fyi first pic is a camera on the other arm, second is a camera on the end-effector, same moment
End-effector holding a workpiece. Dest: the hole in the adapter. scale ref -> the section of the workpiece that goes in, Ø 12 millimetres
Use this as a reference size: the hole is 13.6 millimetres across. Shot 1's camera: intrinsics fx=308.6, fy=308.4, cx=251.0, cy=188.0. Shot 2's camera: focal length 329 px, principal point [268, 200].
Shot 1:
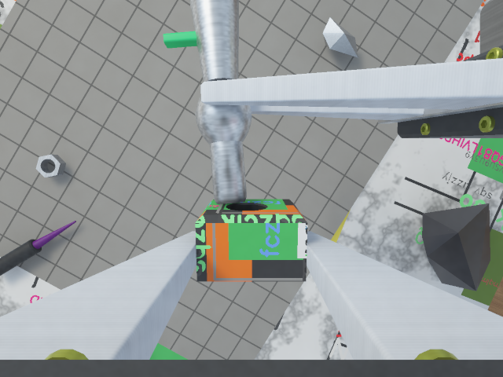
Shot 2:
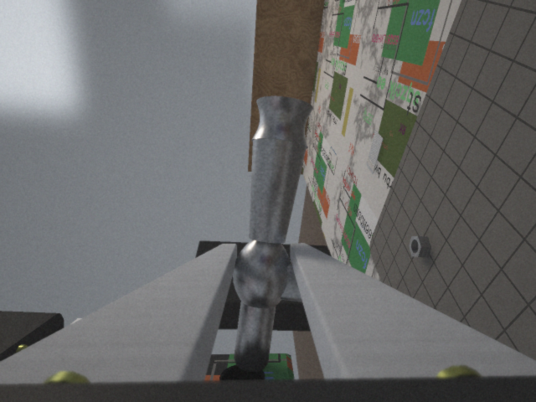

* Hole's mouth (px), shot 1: [246, 206]
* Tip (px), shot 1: [230, 202]
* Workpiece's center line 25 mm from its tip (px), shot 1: [225, 133]
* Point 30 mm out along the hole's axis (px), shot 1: [246, 119]
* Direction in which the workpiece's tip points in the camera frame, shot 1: [0.08, 1.00, 0.00]
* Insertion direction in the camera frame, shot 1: [0.00, 0.99, 0.14]
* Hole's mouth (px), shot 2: [242, 377]
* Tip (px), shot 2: [250, 363]
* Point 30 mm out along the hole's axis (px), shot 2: [240, 287]
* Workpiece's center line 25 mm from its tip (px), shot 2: [260, 291]
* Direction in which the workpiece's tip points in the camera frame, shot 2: [-0.13, 0.99, 0.02]
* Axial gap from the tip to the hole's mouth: 0.1 cm
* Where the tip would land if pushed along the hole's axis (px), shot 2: [250, 366]
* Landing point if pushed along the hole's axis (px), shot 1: [230, 205]
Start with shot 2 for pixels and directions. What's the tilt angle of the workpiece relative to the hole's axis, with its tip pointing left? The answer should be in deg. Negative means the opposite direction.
+8
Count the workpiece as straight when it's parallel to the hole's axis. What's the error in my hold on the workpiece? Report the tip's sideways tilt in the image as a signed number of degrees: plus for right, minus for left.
-8°
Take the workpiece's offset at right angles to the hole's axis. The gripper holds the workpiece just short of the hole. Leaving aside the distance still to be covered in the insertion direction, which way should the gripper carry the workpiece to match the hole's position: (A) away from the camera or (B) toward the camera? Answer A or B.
B
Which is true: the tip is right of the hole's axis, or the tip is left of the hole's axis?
Right
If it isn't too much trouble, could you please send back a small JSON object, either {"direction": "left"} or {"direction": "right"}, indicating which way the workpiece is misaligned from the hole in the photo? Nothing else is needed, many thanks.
{"direction": "right"}
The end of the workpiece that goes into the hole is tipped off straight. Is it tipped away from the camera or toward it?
toward
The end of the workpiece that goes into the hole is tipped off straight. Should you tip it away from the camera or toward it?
away
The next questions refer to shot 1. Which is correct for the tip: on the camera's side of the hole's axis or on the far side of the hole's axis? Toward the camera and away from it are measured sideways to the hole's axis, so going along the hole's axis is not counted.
Far side
